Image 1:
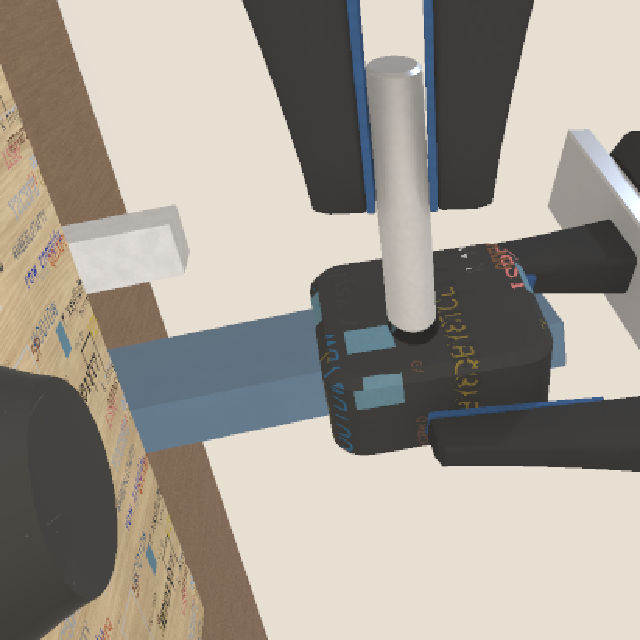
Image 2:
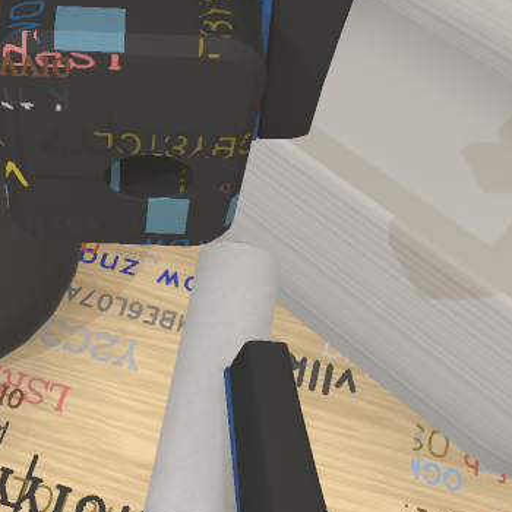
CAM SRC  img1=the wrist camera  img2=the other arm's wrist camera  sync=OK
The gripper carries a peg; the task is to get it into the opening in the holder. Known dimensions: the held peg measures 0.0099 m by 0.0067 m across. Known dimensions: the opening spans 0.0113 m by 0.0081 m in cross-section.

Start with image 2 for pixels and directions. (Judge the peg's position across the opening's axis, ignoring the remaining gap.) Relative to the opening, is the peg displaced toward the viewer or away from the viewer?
Away from the viewer
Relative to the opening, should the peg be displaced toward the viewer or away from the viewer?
Toward the viewer
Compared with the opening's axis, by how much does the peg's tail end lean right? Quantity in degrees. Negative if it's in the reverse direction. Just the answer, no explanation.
-11
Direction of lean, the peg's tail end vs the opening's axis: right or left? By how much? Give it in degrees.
11 degrees left
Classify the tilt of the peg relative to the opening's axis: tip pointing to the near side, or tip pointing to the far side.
Far side
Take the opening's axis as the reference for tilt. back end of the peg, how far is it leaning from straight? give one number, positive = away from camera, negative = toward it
-2°
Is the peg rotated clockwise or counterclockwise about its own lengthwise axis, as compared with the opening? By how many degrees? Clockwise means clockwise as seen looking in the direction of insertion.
1 degree counterclockwise
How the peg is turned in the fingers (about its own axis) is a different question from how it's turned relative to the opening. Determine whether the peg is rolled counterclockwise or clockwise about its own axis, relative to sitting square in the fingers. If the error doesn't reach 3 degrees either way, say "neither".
Counterclockwise
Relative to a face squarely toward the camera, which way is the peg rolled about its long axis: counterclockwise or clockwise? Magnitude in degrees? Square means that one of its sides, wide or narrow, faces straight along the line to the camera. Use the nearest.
2 degrees clockwise
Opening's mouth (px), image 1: (412, 320)
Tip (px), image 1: (411, 316)
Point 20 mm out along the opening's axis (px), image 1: (405, 212)
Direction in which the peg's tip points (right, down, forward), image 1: [0.07, 0.83, 0.55]
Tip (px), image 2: (240, 257)
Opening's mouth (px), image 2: (148, 178)
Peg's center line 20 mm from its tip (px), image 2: (214, 402)
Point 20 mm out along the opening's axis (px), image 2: (147, 314)
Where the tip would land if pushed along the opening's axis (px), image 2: (235, 190)
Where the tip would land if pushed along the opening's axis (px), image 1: (415, 370)
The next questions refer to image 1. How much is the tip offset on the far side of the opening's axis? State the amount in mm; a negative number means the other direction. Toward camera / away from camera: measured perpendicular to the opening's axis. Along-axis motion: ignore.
-11.3
